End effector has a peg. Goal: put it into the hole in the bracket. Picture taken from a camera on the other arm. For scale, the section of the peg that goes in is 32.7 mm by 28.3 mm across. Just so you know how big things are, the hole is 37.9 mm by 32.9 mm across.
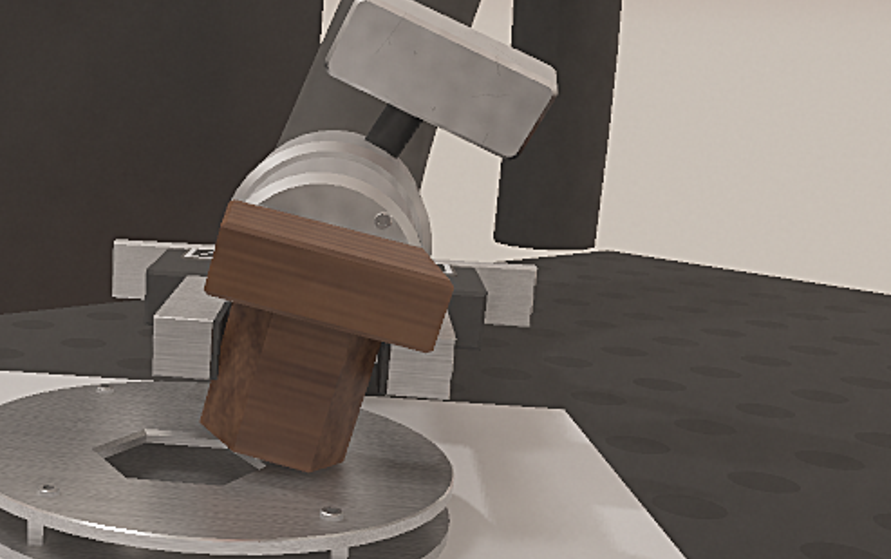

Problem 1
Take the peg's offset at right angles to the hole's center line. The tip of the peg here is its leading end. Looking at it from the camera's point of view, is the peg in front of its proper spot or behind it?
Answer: behind
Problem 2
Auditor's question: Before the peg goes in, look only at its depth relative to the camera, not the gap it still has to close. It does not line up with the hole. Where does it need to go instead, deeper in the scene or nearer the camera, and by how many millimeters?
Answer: Nearer the camera, 3 mm
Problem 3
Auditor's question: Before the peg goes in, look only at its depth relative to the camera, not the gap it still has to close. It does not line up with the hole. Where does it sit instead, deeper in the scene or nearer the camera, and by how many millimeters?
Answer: Deeper in the scene, 3 mm
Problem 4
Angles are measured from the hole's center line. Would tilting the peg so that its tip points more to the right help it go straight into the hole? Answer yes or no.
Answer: yes
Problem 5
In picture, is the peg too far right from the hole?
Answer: Yes
